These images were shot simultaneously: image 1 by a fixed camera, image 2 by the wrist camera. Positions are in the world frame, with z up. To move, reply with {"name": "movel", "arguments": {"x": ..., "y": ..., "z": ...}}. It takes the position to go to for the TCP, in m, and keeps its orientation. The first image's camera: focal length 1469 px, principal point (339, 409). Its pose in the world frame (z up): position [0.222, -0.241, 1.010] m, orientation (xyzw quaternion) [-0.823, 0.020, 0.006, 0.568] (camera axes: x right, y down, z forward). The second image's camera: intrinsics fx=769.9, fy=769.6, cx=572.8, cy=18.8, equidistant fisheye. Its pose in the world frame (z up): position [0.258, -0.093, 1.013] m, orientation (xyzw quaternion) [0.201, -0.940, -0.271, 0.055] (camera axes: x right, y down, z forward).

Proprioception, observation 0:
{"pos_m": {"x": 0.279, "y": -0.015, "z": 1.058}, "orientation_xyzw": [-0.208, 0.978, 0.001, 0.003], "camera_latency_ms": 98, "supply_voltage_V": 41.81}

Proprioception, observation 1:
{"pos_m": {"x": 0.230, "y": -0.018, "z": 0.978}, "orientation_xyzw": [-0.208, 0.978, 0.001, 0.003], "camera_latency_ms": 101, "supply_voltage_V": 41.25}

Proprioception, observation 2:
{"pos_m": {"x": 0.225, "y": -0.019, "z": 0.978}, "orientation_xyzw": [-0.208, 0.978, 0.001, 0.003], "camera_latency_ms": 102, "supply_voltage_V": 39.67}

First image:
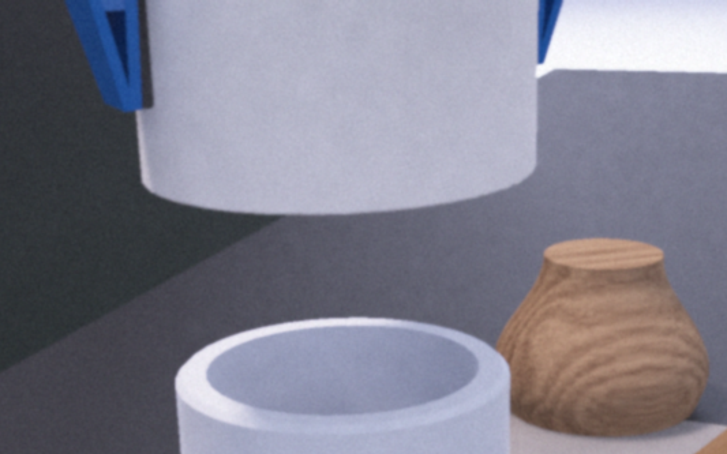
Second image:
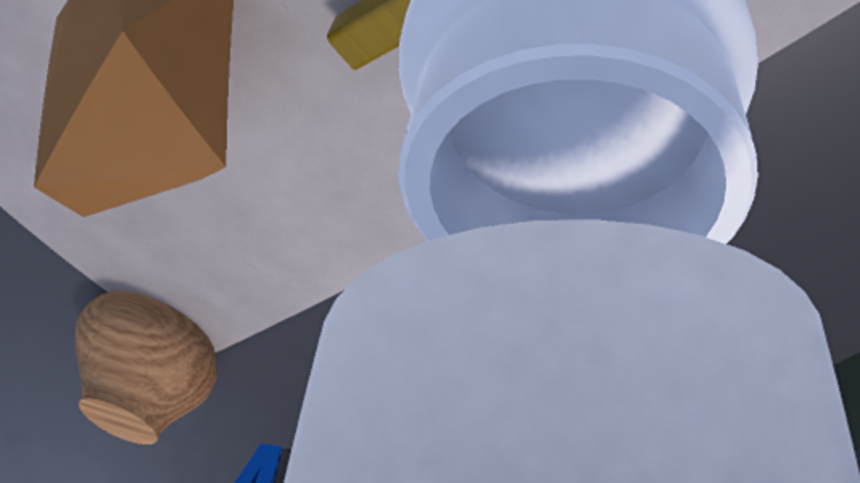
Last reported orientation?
[-0.208, 0.978, 0.001, 0.003]
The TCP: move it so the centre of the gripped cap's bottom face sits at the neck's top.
{"name": "movel", "arguments": {"x": 0.225, "y": -0.019, "z": 0.946}}
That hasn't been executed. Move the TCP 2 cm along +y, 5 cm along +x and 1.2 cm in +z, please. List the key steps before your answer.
Now at {"x": 0.225, "y": -0.019, "z": 0.978}
Move by {"x": 0.050, "y": 0.020, "z": 0.012}
x: 0.225 + 0.050 = 0.275
y: -0.019 + 0.020 = 0.001
z: 0.978 + 0.012 = 0.990
Answer: {"name": "movel", "arguments": {"x": 0.275, "y": 0.001, "z": 0.990}}
